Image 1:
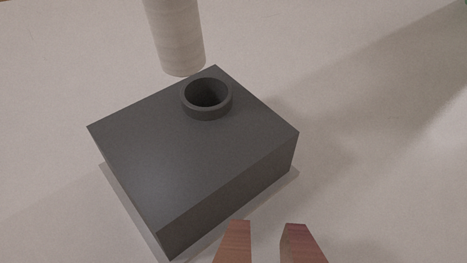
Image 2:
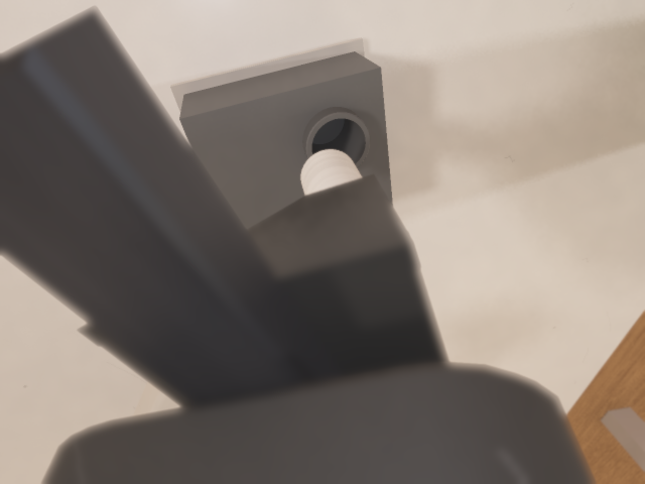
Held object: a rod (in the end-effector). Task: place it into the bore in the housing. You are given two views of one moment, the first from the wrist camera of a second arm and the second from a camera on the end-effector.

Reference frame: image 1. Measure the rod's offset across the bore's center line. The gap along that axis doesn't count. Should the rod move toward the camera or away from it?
away
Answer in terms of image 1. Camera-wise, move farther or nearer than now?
Farther
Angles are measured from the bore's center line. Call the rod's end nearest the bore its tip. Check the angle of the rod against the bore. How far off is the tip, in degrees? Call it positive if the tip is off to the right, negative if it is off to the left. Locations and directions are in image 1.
+3.4°
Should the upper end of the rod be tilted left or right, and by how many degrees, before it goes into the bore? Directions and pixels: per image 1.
Right, 3.4 degrees
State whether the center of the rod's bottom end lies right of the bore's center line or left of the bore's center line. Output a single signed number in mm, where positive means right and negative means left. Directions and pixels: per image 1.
-7.9
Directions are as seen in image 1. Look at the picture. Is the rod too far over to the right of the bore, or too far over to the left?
left
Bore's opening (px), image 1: [206, 91]
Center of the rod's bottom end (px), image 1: [184, 66]
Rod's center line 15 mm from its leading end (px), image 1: [177, 32]
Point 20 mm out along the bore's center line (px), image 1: [203, 54]
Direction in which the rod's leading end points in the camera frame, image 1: [0.05, 0.63, 0.77]
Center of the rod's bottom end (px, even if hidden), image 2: [327, 173]
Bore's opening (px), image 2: [339, 146]
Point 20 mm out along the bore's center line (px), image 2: [355, 169]
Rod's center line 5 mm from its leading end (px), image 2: [330, 180]
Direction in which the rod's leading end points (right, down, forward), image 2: [-0.17, -0.55, 0.82]
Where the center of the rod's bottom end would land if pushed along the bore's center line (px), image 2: [315, 151]
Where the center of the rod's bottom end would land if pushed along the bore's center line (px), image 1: [189, 99]
